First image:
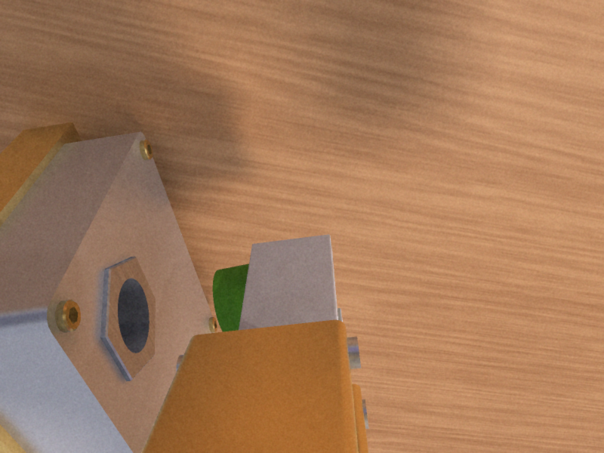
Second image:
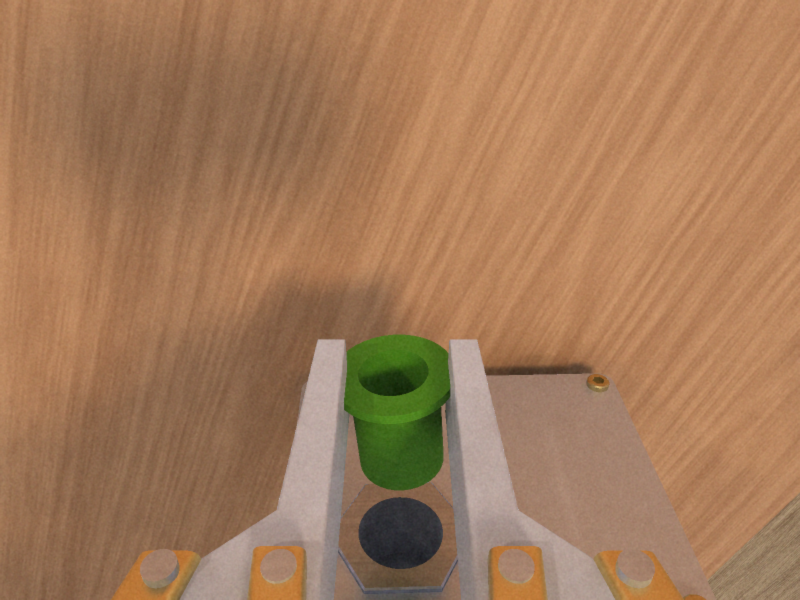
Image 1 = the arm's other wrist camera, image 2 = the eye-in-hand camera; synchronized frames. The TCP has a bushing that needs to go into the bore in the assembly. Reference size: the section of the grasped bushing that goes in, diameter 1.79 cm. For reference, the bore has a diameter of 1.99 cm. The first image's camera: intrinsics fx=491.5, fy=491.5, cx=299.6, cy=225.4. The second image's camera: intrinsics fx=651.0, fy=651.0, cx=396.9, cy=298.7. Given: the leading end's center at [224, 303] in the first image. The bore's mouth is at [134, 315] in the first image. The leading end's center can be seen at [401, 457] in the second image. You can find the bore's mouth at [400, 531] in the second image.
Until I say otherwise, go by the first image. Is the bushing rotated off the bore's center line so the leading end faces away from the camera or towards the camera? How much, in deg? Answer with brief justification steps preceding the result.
Leading end at [224, 303]
10 mm back along its center line: [260, 296]
If it were straight, that would be at [261, 298]
The difference has a component of 0.3 px towards the camera
At about 0.62 px/mm, that's 0.3 / 0.62 = 0.5 mm
Its tail end leans asin(0.5 / 10) = 3° that way, so its leading end points away from the camera
=> 3° away

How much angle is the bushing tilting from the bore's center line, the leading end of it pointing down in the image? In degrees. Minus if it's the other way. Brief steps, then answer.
Leading end at [224, 303]
10 mm back along its center line: [260, 296]
If it were straight, that would be at [261, 298]
The difference has a component of 1.9 px up in the image
At about 3.84 px/mm, that's 1.9 / 3.84 = 0.5 mm
Its tail end leans asin(0.5 / 10) = 3° that way, so its leading end points down in the image
=> 3
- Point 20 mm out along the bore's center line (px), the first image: [207, 305]
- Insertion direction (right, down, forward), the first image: [-0.99, 0.14, 0.07]
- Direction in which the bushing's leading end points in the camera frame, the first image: [-0.97, 0.20, 0.11]
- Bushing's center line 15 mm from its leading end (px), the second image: [396, 405]
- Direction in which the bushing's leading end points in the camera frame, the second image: [0.07, 0.83, 0.55]
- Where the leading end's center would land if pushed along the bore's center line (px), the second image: [401, 530]
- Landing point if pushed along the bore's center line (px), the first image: [135, 314]

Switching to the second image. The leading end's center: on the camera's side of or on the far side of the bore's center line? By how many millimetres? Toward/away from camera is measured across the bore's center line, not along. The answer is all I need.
0.3 mm to the far side

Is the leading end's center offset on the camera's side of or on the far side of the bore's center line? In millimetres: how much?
0.3 mm to the far side
